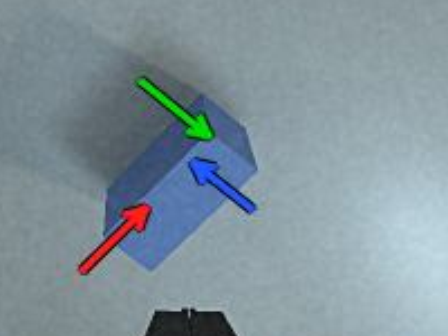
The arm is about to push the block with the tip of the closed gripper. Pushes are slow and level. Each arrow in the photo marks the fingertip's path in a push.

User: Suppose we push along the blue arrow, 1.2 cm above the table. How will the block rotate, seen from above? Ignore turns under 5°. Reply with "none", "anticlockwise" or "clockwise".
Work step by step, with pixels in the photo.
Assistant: The push goes from (251, 208) to (194, 163).
In the photo, it goes mostly left.
The center of mass is at (177, 180). Projected to the push's height, it's at (176, 174).
The push's line passes above the center of mass.
Pushing left, above the center of mass, turns it counterclockwise.
Answer: anticlockwise
